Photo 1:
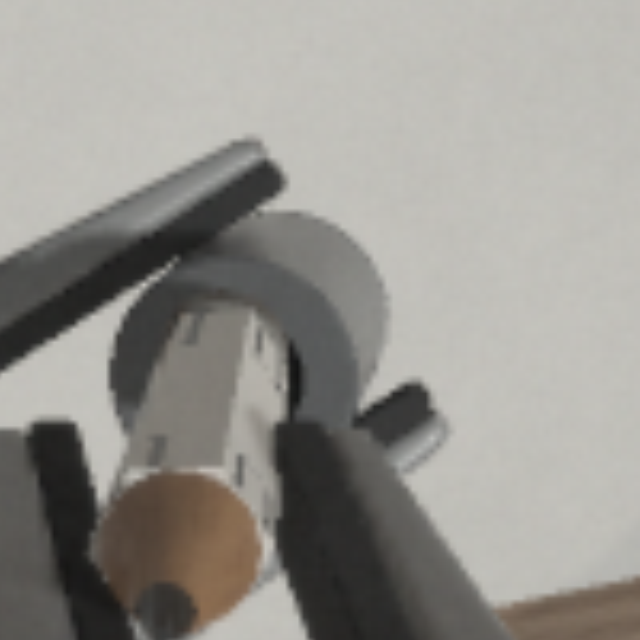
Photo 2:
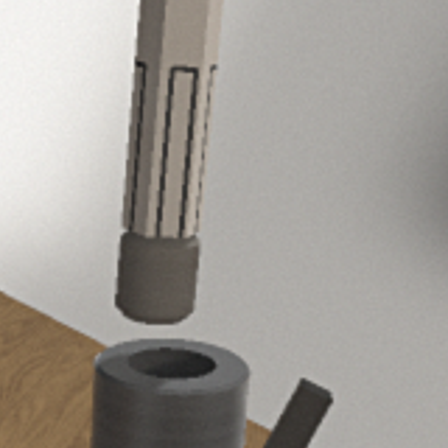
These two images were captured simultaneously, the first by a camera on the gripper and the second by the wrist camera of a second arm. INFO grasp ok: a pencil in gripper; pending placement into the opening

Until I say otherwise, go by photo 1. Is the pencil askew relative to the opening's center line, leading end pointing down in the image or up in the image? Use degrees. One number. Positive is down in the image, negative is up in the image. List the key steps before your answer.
Leading end at (224, 351)
50 mm back along its center line: (196, 475)
If it were straight, that would be at (123, 474)
The difference has a component of 0.8 px up in the image
At about 20.86 px/mm, that's 0.8 / 20.86 = 0.0 mm
Its back end leans asin(0.0 / 50) = 0° that way
So: 0

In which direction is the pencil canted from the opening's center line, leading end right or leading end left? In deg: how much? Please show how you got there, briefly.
Leading end at (224, 351)
50 mm back along its center line: (196, 475)
If it were straight, that would be at (123, 474)
The difference has a component of 72.7 px right
At about 21.1 px/mm, that's 72.7 / 21.1 = 3.4 mm
Its back end leans asin(3.4 / 50) = 4° that way, so its leading end points left
So: left, 4°

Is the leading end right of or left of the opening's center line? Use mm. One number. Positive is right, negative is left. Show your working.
Leading end at (224, 351), opening at (232, 378)
Gap along the axis ≈ 4.4 mm
Pushed straight in, it lands at (231, 343)
Its miss has a component of 1.3 px left
Scale that way ≈ 16.19 px/mm
Offset = 1.3 / 16.19 = 0.1 mm
So: -0.1

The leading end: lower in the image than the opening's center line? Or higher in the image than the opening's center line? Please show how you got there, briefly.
Leading end at (224, 351), opening at (232, 378)
Gap along the axis ≈ 4.4 mm
Pushed straight in, it lands at (231, 343)
Its miss has a component of 35.8 px up in the image
Scale that way ≈ 15.95 px/mm
Offset = 35.8 / 15.95 = 2.2 mm
So: higher
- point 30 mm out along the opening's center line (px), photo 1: (180, 447)
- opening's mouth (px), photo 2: (171, 363)
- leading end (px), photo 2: (153, 317)
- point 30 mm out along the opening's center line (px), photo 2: (191, 59)
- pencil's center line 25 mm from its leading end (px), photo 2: (176, 61)
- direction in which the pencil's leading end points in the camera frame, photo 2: [-0.04, 0.95, 0.32]
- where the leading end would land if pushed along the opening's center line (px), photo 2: (150, 358)
